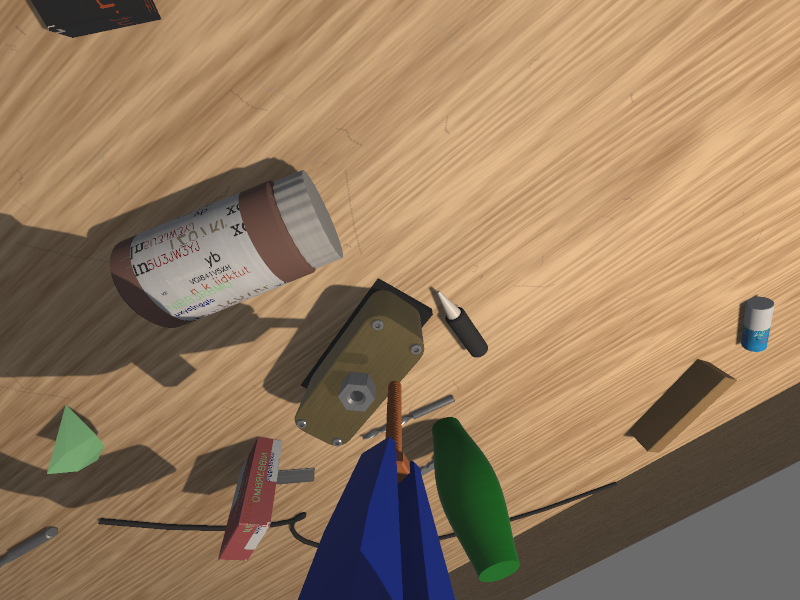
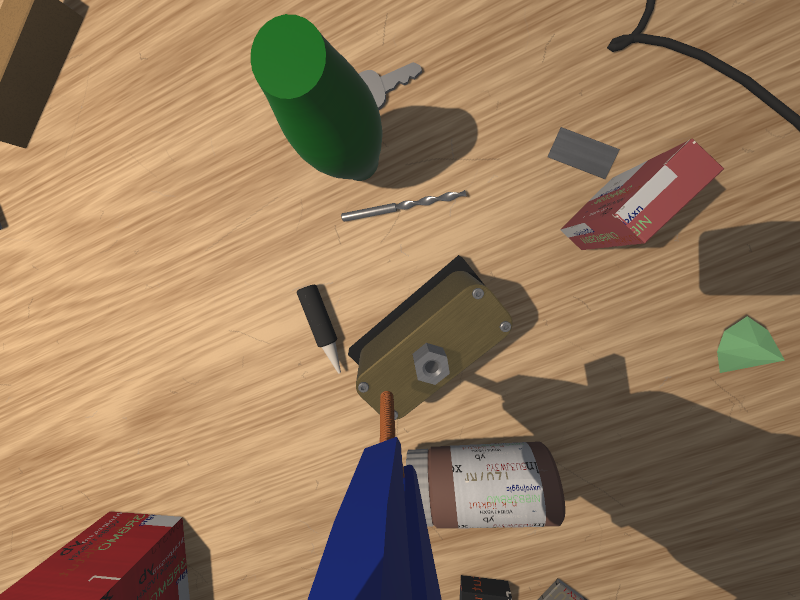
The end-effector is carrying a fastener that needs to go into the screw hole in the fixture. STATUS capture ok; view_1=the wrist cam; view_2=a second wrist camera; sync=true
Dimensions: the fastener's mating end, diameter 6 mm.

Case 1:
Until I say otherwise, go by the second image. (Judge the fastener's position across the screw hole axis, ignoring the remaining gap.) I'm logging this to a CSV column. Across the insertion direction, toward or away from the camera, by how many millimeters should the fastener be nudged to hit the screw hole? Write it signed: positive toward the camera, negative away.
5
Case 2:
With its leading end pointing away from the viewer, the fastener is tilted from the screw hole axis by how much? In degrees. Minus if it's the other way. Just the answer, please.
0
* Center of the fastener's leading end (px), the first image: (394, 385)
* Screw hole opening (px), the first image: (356, 398)
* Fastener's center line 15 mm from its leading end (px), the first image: (394, 409)
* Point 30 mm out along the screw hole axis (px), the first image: (346, 448)
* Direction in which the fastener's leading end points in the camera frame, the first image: [0.00, -0.38, 0.93]
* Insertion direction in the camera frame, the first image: [0.00, -0.38, 0.93]
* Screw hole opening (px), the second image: (432, 368)
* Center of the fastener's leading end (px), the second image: (386, 396)
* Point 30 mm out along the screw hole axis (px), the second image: (444, 407)
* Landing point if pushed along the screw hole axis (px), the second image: (386, 386)
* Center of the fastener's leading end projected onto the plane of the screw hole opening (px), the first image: (395, 374)
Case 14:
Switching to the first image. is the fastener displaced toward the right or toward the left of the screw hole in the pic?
toward the right
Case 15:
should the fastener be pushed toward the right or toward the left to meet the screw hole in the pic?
toward the left
